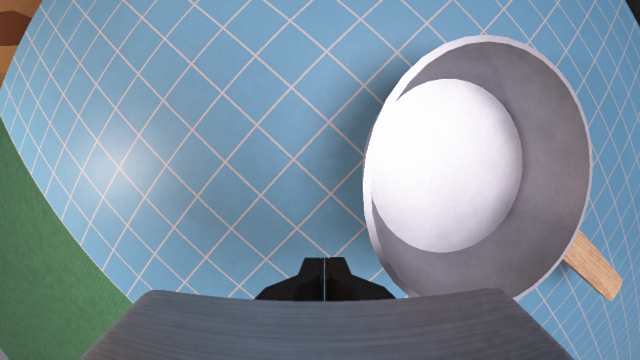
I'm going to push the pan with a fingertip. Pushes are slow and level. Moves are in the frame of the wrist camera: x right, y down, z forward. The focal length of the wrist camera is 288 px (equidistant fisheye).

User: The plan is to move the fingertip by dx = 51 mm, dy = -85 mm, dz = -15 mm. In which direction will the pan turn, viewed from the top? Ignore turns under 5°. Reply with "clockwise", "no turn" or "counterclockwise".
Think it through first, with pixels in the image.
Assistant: The push goes from (324, 273) to (434, 95).
In the image, it goes mostly up.
The center of mass is at (477, 178). Projected to the push's height, it's at (509, 189).
The push's line passes left of the center of mass.
Pushing up, left of the center of mass, turns it clockwise.
Answer: clockwise

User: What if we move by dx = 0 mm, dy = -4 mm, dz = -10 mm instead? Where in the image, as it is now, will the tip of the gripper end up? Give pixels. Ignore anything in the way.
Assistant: (324, 272)
